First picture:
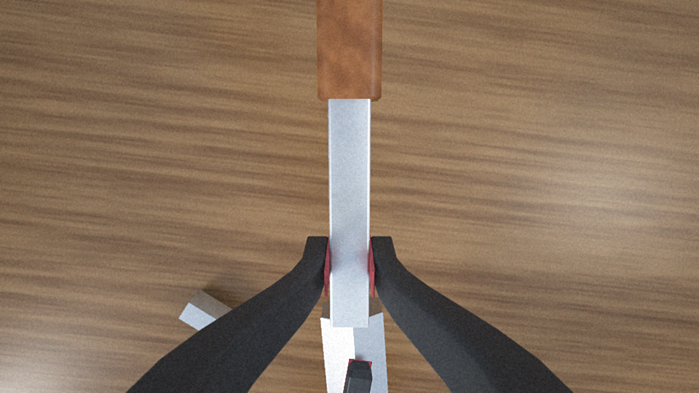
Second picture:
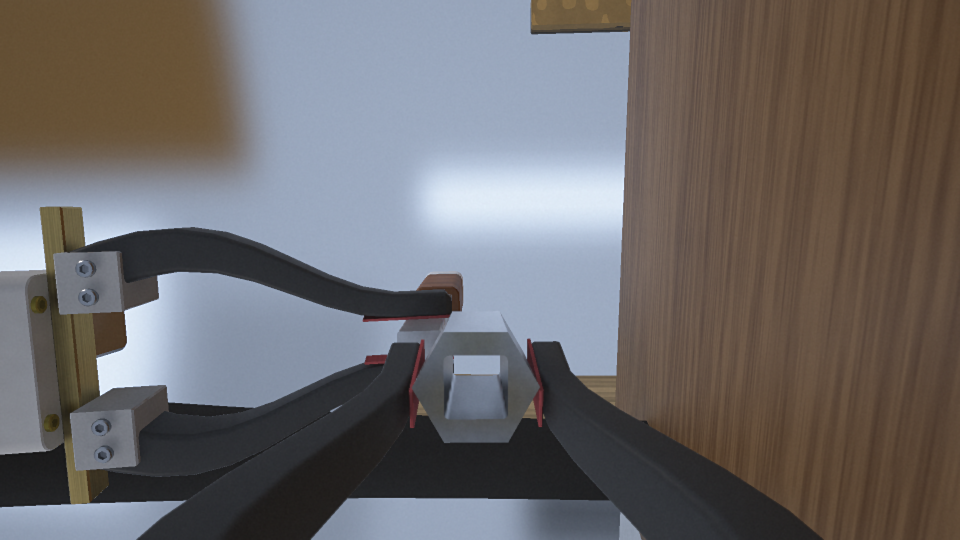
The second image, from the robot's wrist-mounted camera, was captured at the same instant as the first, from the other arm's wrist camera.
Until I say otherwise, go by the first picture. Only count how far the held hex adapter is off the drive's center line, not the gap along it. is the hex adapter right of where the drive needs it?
yes

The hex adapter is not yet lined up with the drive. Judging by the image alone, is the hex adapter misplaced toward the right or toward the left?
Toward the right

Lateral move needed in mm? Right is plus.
-0.7 mm

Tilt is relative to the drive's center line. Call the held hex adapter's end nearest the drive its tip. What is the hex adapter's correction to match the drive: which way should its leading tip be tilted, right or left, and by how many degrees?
Right, 4 degrees

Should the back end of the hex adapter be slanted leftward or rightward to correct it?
It should be slanted leftward.

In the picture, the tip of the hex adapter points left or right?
left

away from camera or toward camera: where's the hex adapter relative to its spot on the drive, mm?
away from camera, 16.0 mm

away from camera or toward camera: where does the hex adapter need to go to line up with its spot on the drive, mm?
toward camera, 16.0 mm
